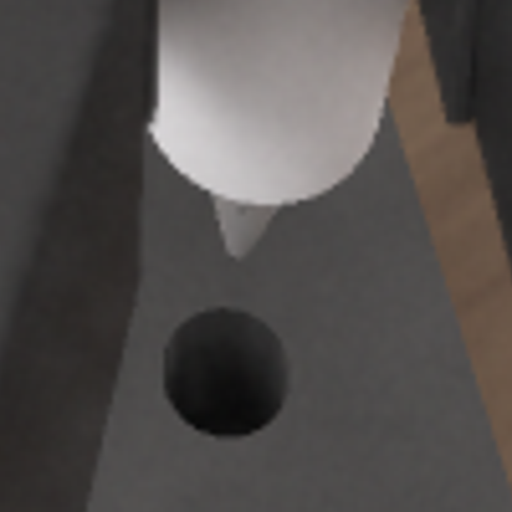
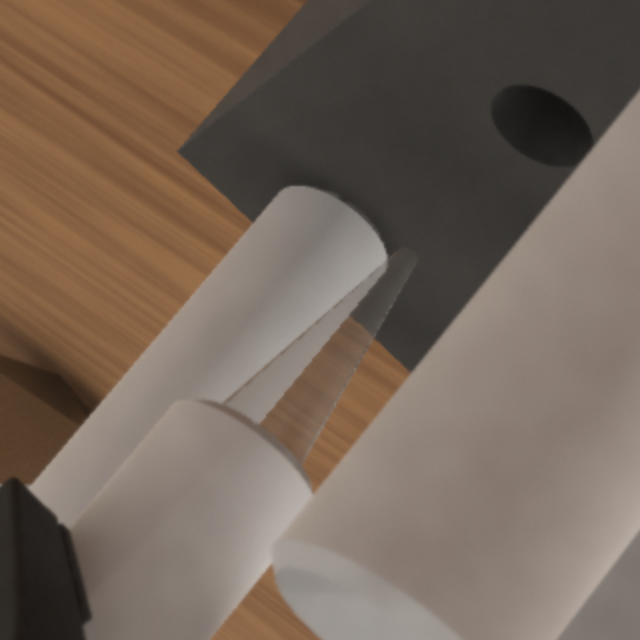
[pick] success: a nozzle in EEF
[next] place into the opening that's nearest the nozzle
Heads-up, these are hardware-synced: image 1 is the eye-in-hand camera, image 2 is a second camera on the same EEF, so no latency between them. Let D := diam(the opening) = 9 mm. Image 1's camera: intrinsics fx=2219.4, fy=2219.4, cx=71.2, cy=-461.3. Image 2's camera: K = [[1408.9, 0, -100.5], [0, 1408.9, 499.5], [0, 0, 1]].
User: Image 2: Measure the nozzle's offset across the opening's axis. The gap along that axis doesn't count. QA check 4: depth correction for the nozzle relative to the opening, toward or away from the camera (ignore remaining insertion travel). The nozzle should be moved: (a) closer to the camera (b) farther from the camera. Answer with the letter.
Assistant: a
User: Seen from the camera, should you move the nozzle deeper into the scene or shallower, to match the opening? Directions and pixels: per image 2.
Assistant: Shallower
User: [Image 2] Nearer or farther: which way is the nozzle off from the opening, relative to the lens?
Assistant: Farther
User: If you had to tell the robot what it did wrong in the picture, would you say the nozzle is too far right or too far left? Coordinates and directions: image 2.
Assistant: I'd say it's too far left.
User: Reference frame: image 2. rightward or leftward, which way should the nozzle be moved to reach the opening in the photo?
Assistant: rightward
